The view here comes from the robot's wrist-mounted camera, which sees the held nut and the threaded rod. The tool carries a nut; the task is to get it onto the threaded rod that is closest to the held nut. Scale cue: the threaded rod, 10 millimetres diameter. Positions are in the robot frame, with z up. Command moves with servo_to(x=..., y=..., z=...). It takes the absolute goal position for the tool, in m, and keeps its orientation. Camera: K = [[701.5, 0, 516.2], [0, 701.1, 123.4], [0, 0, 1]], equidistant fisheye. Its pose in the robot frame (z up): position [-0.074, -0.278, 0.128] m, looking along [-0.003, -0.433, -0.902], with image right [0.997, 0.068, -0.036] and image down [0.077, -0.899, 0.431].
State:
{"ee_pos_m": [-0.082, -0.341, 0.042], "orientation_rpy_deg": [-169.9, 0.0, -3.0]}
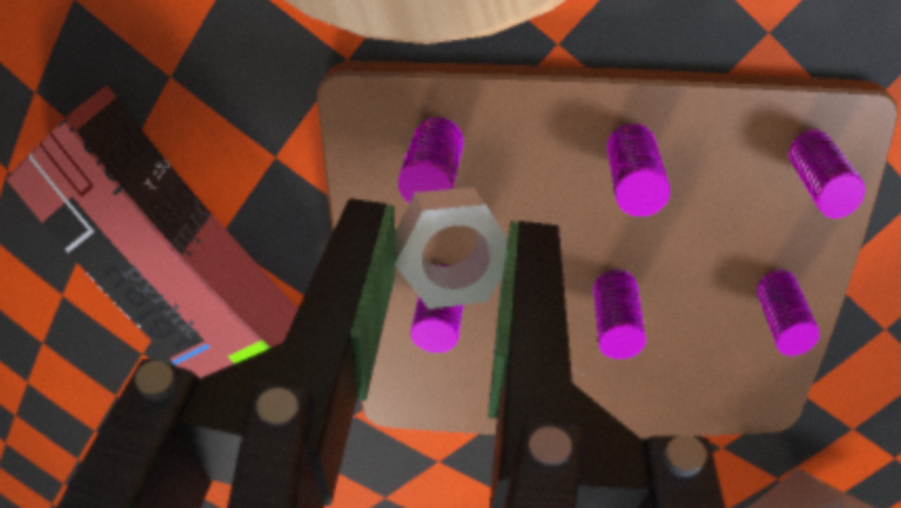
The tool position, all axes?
[-0.082, -0.341, 0.042]
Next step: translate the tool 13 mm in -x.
servo_to(x=-0.095, y=-0.341, z=0.042)
